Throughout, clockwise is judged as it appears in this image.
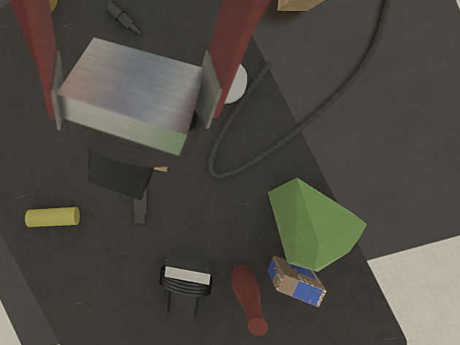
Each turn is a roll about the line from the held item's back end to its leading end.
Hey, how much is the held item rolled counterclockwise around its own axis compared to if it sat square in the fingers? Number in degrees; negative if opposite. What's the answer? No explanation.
-21

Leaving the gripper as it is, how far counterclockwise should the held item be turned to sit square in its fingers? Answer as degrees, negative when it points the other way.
21
